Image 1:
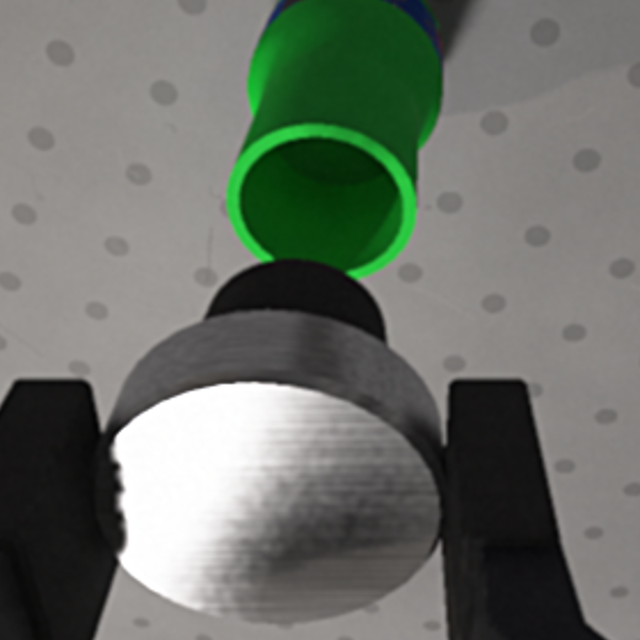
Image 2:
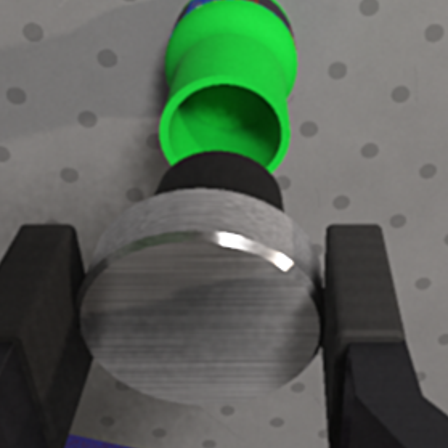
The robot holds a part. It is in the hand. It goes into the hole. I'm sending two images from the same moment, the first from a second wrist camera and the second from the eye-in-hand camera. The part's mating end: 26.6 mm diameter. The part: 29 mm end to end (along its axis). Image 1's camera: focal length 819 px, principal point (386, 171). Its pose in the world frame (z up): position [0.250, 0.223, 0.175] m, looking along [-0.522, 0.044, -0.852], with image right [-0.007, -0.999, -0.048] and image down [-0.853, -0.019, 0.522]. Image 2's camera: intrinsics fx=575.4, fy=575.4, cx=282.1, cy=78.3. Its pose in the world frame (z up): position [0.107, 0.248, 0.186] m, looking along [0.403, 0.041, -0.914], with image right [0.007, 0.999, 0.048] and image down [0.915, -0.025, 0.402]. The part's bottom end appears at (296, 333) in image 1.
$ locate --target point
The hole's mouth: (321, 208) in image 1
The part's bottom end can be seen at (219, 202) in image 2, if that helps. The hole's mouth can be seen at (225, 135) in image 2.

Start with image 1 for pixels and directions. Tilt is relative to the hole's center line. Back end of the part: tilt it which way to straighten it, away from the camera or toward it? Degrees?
Away from the camera, 4°
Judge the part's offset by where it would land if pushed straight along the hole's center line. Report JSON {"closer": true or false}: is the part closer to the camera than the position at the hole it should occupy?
{"closer": false}
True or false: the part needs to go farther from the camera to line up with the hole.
False
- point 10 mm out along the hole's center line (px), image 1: (313, 245)
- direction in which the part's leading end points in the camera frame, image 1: [0.00, -0.46, 0.89]
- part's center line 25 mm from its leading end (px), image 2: (204, 308)
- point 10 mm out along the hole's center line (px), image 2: (223, 157)
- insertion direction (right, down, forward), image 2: [-0.05, -0.40, 0.91]
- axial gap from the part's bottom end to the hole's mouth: 28.3 mm
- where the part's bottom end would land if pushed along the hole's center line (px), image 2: (225, 131)
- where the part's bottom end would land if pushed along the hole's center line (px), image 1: (320, 214)
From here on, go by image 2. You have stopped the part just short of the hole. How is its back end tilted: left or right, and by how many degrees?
Left, 2°
